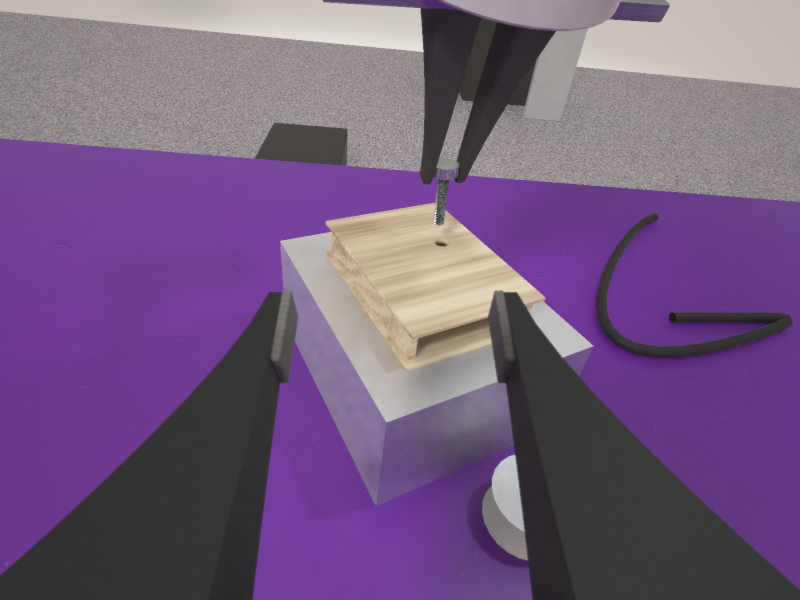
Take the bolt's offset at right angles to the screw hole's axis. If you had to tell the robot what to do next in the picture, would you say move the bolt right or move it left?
I'd say move it right.

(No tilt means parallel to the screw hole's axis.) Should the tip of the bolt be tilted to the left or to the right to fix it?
The tip should be tilted to the left.

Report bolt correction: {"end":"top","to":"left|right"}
{"end":"top","to":"right"}

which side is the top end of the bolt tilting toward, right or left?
left
